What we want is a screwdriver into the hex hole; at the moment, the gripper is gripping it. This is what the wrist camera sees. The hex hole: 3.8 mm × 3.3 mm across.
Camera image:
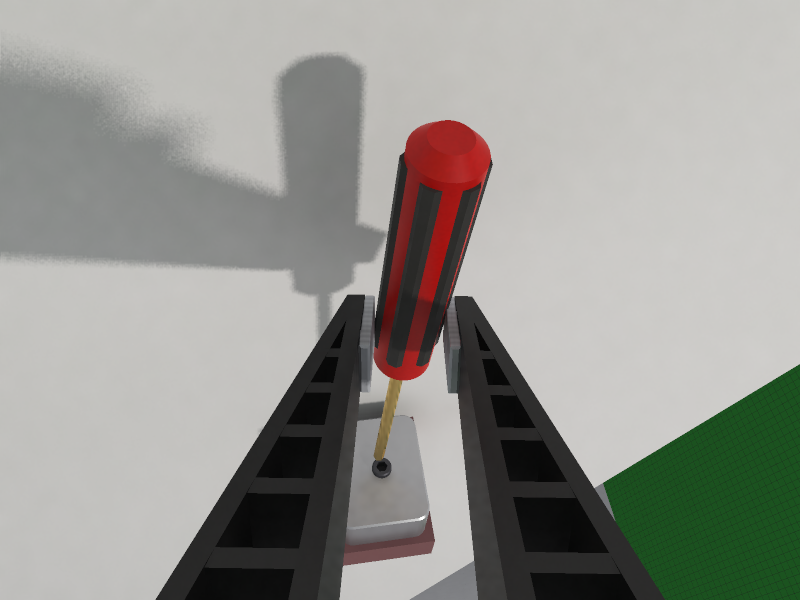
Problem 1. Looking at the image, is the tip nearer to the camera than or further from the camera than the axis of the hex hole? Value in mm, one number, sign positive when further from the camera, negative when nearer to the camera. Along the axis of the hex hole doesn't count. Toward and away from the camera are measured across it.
0
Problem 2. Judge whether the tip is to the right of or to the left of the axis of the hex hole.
Left
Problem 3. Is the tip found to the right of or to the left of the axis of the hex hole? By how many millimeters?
Left, 1 mm
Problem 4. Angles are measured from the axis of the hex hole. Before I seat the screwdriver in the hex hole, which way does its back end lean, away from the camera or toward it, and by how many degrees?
Toward the camera, by 2 degrees.
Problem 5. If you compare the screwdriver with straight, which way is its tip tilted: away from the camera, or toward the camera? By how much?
Away from the camera, 2 degrees
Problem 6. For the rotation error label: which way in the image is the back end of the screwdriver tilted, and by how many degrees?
Right, 3°
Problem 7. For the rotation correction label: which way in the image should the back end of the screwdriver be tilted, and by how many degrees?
Left, 3°
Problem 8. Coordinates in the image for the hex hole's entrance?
(381, 466)
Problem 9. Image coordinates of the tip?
(378, 456)
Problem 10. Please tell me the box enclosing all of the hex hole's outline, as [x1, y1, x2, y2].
[376, 461, 387, 471]
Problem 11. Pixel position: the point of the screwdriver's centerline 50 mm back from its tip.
(394, 387)
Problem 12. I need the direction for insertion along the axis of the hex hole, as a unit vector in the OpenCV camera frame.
[-0.05, 0.58, 0.81]
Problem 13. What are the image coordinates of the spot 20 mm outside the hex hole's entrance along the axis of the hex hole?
(383, 441)
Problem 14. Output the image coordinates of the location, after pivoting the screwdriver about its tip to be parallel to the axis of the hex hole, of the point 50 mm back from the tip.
(383, 381)
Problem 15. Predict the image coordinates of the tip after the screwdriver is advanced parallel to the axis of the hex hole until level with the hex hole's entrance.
(378, 465)
